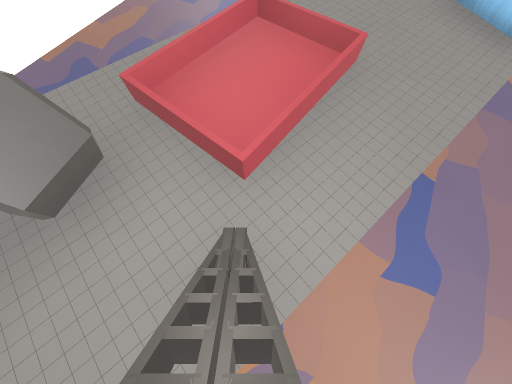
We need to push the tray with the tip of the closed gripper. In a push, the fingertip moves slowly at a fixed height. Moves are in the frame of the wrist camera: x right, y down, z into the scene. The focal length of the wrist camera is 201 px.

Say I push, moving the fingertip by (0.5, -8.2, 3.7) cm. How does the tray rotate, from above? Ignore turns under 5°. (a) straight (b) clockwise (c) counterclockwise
a

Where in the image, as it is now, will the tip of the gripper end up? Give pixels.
(248, 99)
